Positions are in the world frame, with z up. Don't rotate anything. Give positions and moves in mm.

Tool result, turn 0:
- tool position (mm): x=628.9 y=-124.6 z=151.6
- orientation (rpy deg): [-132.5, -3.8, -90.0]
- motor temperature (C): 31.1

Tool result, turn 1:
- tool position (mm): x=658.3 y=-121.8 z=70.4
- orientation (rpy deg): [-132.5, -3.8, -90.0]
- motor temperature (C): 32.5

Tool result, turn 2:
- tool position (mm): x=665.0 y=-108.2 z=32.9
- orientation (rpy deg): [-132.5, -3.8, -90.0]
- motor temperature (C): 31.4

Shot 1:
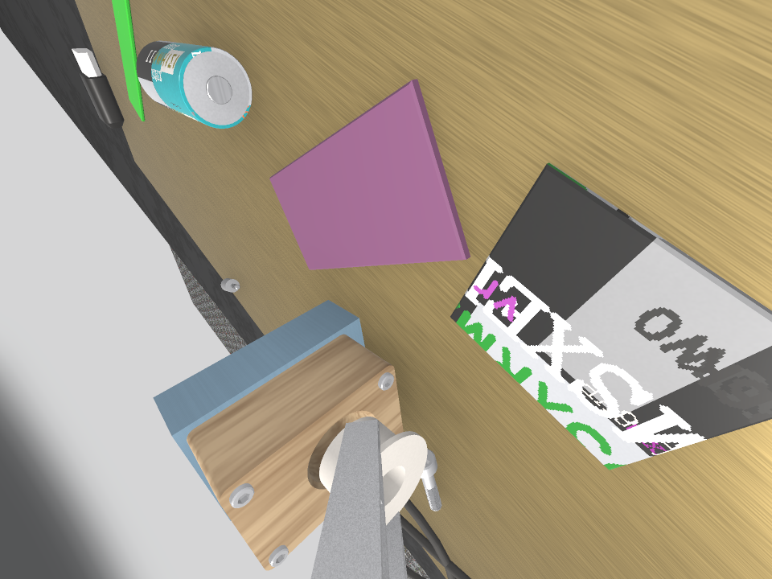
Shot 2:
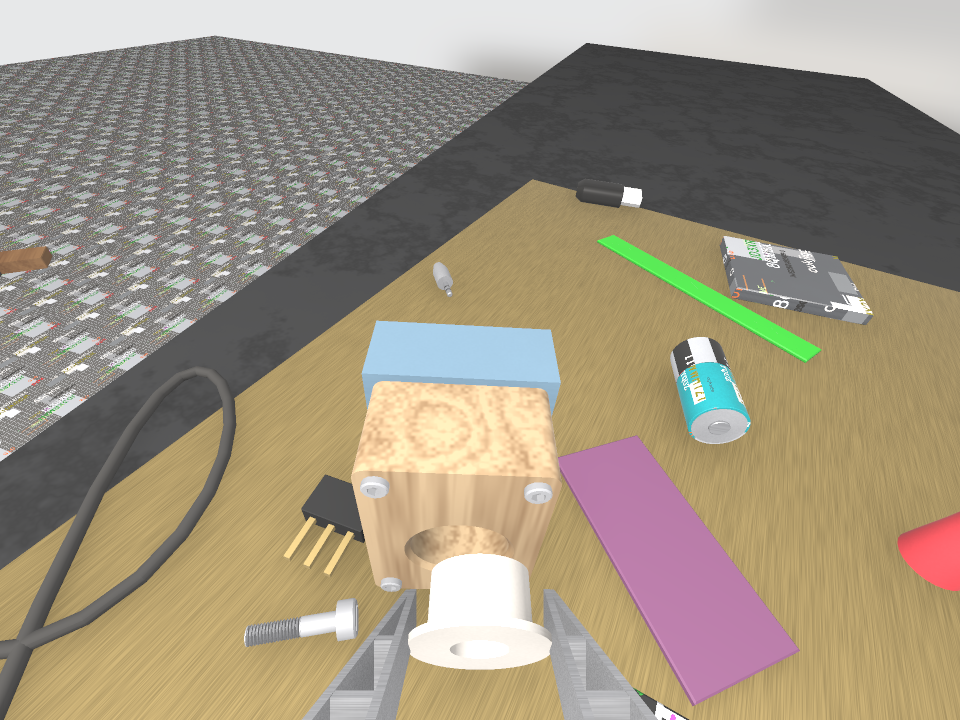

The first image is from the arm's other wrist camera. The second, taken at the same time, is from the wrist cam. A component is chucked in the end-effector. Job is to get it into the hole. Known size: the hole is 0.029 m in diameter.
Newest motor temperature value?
31.4 C
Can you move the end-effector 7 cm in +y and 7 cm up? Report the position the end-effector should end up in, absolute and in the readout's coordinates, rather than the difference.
x=665.0 y=-38.2 z=102.9
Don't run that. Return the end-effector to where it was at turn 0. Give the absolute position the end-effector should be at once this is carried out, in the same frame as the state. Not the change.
x=628.9 y=-124.6 z=151.6
